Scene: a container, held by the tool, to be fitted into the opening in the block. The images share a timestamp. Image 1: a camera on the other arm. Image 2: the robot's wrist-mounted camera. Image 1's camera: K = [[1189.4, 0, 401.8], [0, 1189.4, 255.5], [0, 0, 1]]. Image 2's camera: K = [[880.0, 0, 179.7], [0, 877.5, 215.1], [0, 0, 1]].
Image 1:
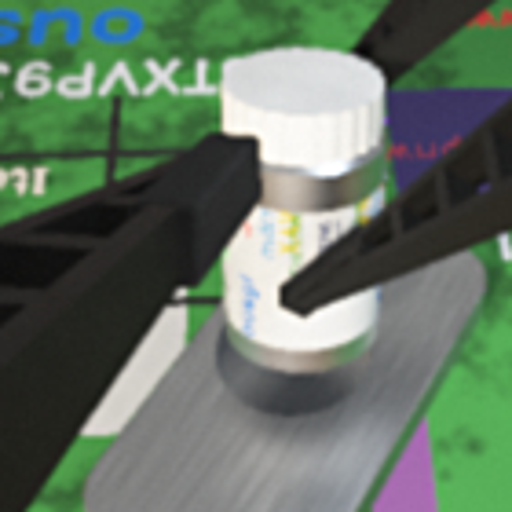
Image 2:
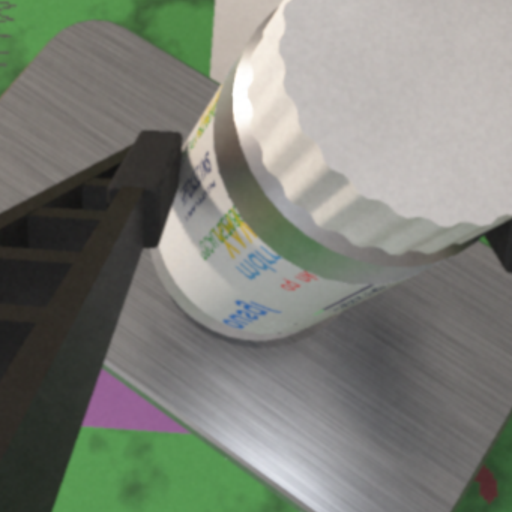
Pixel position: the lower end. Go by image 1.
(302, 330)
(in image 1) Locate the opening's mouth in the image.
(292, 351)
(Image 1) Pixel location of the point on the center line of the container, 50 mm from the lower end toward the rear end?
(303, 164)
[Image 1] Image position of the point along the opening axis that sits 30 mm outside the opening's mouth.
(290, 282)
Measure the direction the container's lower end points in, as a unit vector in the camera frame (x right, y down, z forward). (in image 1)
[-0.05, 0.84, 0.55]
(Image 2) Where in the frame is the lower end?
(248, 238)
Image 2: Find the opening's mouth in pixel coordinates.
(259, 246)
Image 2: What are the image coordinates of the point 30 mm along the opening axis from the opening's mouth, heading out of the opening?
(264, 192)
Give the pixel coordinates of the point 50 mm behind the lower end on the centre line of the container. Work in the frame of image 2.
(356, 141)
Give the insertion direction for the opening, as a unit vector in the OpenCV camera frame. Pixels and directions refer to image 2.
[0.06, 0.35, 0.94]
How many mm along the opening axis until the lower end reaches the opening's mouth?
12.3 mm
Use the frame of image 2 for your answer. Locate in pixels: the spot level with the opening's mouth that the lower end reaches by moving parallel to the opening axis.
(247, 258)
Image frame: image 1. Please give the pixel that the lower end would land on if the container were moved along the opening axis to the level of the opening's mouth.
(302, 357)
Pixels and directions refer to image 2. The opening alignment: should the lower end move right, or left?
right
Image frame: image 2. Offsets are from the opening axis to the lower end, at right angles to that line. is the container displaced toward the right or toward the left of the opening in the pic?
toward the left
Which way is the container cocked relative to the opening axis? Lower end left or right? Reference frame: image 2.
left
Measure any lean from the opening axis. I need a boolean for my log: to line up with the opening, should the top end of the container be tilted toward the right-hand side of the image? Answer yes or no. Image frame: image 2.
no
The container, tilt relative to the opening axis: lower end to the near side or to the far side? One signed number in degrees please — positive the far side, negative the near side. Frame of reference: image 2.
1
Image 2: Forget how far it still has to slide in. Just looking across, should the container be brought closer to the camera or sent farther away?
farther away
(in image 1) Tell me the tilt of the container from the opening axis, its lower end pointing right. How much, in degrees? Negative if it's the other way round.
-1
